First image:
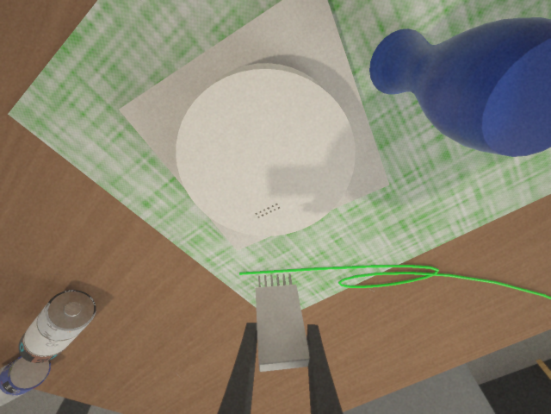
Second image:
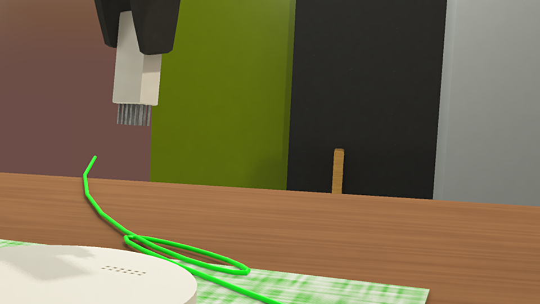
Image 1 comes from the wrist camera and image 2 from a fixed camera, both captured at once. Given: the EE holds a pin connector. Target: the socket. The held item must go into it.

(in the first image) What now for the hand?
Tilt the pin connector's back end 4.3 degrees to the left and 6.3 degrees toward the viewer, pivoting on its tip. Turn it 28.1 degrees anticlockwise, as seen from its back end. Move the pin connector 3.0 mm to the left and 3.5 mm toward the viewer. Then guide it straight in.
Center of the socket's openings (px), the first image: (267, 210)
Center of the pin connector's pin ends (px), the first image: (274, 276)
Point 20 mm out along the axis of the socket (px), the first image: (267, 234)
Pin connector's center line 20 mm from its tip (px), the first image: (279, 323)
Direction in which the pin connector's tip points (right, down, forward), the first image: [-0.10, -0.64, 0.76]
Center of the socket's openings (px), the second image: (123, 270)
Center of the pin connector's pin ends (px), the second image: (132, 125)
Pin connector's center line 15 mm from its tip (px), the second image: (137, 75)
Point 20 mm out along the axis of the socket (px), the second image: (125, 205)
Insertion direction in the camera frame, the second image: [-0.05, 0.99, 0.13]
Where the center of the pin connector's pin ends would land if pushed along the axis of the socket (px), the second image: (128, 266)
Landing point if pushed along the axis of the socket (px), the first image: (272, 216)
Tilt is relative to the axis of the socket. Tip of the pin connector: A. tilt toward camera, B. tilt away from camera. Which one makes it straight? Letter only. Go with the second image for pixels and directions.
B
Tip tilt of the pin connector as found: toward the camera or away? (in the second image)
As found, the tip is tilted 6.9° toward the camera.
